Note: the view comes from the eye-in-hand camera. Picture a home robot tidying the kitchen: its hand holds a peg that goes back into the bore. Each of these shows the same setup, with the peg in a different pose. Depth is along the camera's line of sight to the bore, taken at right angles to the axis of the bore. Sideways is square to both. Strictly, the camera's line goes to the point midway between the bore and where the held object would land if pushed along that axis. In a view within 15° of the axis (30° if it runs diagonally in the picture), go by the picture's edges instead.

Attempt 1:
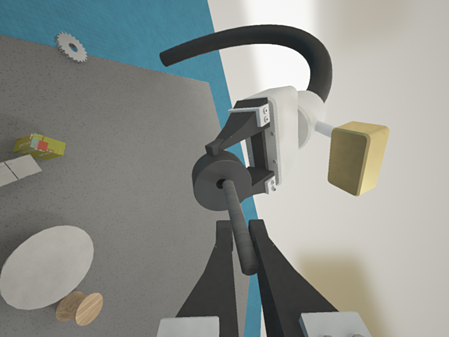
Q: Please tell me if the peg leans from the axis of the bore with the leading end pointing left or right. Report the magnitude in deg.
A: 6° right
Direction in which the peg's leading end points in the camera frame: [-0.15, -0.54, 0.83]

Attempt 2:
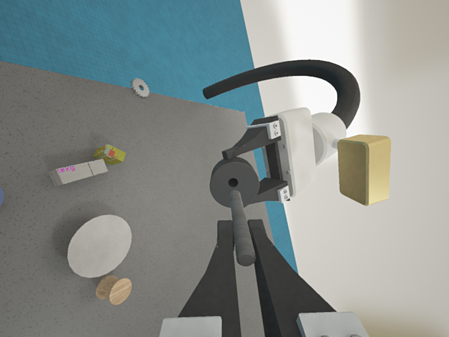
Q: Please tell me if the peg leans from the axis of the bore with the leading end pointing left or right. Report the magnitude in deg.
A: 0°
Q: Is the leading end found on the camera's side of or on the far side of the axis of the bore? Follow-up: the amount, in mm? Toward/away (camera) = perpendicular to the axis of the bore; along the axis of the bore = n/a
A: 0 mm
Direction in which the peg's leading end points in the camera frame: [-0.02, -0.29, 0.96]

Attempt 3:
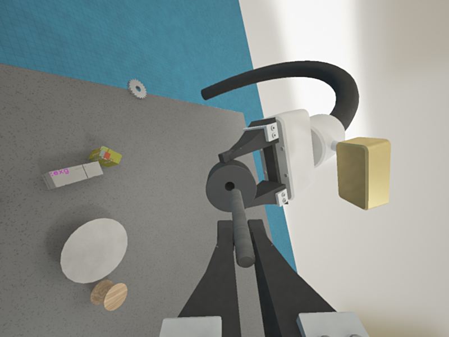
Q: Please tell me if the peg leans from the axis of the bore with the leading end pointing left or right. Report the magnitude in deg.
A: 1° right
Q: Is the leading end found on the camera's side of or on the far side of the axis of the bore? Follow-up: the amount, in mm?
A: 2 mm to the camera's side
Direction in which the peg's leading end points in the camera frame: [-0.01, -0.33, 0.94]

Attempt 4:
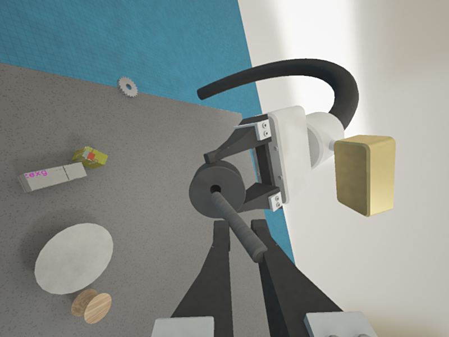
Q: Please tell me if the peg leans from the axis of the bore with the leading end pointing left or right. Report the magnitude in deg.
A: 20° left
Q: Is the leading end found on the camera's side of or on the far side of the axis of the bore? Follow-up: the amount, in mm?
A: 3 mm to the far side
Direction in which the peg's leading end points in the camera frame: [-0.36, -0.26, 0.89]

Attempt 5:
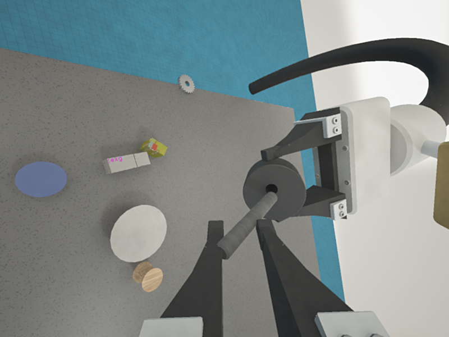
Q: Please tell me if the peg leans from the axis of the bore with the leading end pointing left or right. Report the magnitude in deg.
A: 22° right
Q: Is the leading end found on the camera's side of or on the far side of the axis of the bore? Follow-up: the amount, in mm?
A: 5 mm to the far side
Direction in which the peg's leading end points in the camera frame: [0.58, -0.28, 0.76]

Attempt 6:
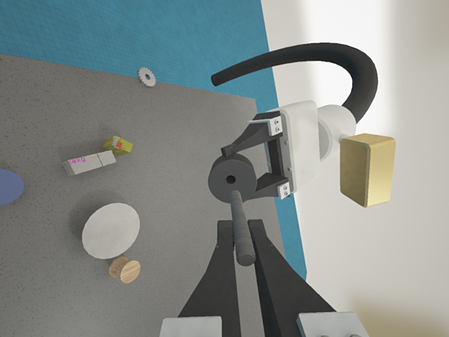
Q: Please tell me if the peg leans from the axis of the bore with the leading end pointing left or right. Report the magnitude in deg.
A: 4° left
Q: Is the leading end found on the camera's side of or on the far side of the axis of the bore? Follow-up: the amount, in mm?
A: 0 mm
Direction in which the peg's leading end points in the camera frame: [-0.02, -0.29, 0.96]

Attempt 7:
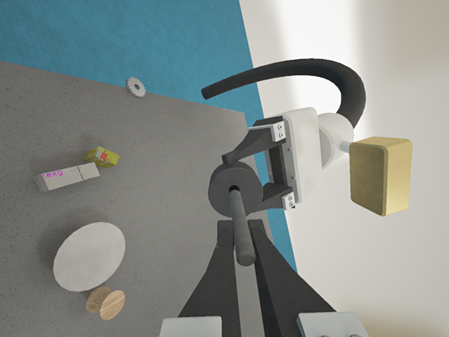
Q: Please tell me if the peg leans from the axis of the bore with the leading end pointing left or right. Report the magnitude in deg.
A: 0°
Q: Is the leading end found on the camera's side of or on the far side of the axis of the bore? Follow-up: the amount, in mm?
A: 0 mm
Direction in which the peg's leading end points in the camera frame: [-0.02, -0.29, 0.96]

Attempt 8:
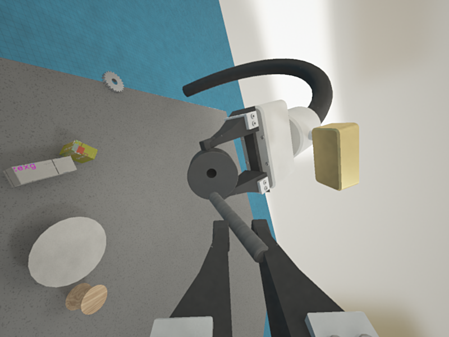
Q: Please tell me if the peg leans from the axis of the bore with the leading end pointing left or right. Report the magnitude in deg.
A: 17° left
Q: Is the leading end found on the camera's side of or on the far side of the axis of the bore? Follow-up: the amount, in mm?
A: 11 mm to the far side
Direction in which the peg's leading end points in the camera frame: [-0.40, -0.26, 0.88]
